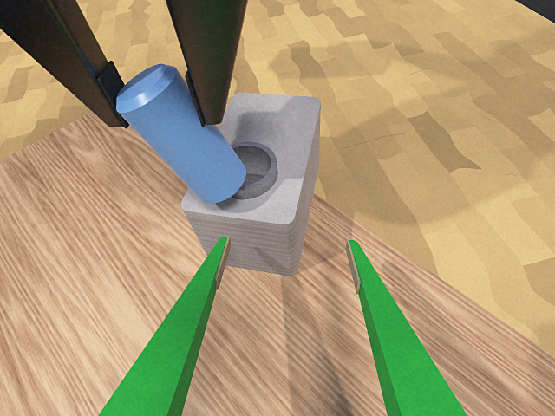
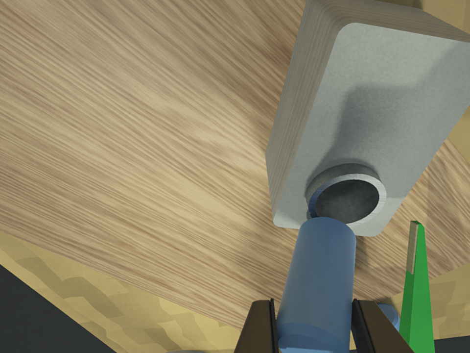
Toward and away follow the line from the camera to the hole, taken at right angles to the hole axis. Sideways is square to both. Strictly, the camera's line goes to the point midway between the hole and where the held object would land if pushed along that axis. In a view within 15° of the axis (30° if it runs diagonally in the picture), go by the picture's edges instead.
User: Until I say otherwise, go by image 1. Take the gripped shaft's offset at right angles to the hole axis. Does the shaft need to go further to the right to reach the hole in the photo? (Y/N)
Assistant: Y

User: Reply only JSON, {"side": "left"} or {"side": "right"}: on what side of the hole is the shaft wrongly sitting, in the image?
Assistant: {"side": "left"}

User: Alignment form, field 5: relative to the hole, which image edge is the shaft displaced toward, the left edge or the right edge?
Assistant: Left edge

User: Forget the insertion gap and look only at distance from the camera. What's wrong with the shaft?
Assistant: Too close to the camera.

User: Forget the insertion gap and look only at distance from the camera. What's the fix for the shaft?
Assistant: Move it away from the camera.

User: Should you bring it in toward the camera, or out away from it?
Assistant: Out away from it

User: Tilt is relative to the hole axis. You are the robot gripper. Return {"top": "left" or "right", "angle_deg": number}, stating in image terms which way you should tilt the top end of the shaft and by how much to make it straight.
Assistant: {"top": "right", "angle_deg": 18}

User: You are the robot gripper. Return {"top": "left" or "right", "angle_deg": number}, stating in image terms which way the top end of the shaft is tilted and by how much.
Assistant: {"top": "left", "angle_deg": 18}

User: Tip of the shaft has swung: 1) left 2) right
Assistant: 2

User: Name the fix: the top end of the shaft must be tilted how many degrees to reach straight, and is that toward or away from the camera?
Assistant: 9 degrees toward the camera
